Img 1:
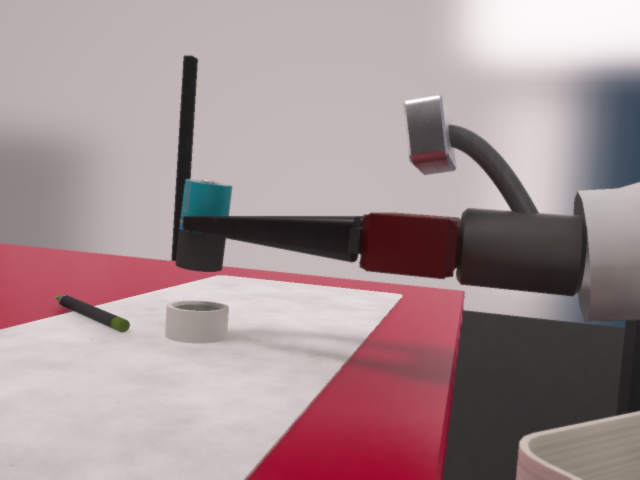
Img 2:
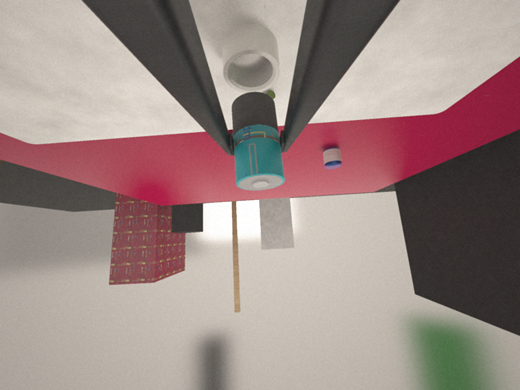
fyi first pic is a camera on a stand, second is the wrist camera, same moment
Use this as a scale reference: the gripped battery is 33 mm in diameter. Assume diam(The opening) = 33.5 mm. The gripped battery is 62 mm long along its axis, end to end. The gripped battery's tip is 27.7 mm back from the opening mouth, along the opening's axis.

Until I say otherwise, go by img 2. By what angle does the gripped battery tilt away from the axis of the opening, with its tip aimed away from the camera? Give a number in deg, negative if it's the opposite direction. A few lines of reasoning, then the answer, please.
If it were straight, the gripped battery would be seen about 56° from end-on
It's seen about 51° from end-on
Its rear end leans 56 - 51 = 5° toward the camera, so its tip points away from the camera
=> 5
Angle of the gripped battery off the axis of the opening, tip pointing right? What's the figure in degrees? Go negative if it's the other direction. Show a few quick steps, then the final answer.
Tip at x=253, y=107
50 mm back along its center line: x=259, y=168
If it were straight, that would be at x=256, y=170
The difference has a component of 2.5 px right
At about 1.42 px/mm, that's 2.5 / 1.42 = 1.8 mm
Its rear end leans asin(1.8 / 50) = 2° that way, so its tip points left
=> -2
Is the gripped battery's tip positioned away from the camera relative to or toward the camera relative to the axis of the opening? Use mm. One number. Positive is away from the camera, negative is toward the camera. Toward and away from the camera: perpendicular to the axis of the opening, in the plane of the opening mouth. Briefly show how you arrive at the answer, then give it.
Img 2: tip at x=253, y=107, opening at x=251, y=74
Img 1: tip at x=198, y=267, opening at x=198, y=305
Let g be the gap along the axis, d the offset away from img 2's camera, and s the offset to the right in img 2
s ≈ -0.2 mm
In img 2 it looks 21.8 mm out along the axis: 0.75 g + 0.66 d = 21.8
In img 1 it looks -1.2 mm across the axis (right is positive): -0.89 d - 0.46 s = -1.2
Solving: g = 27.8 mm, d = 1.5 mm
=> 1.5
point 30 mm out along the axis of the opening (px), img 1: x=200, y=264
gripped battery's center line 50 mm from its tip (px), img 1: x=207, y=198
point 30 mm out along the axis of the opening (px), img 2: x=253, y=109
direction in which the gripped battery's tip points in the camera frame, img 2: [-0.09, -0.96, 0.28]
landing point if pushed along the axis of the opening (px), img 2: x=251, y=75
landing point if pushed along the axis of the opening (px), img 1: x=196, y=305
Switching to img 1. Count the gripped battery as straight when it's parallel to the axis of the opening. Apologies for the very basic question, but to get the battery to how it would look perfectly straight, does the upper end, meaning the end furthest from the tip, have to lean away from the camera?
Yes
